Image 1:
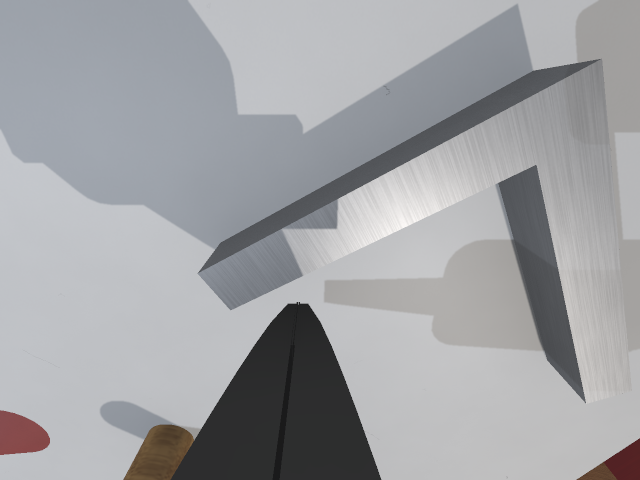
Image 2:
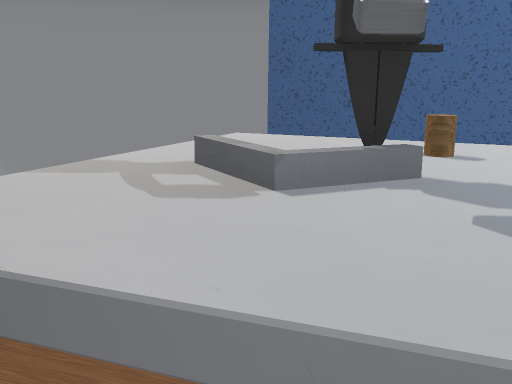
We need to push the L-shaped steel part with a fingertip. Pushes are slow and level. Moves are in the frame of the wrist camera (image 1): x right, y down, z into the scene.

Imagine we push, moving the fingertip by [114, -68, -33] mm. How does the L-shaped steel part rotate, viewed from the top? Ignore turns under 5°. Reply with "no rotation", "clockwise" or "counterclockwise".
clockwise

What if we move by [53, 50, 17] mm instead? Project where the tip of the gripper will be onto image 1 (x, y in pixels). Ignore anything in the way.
[401, 400]

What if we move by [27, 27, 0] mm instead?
[357, 371]
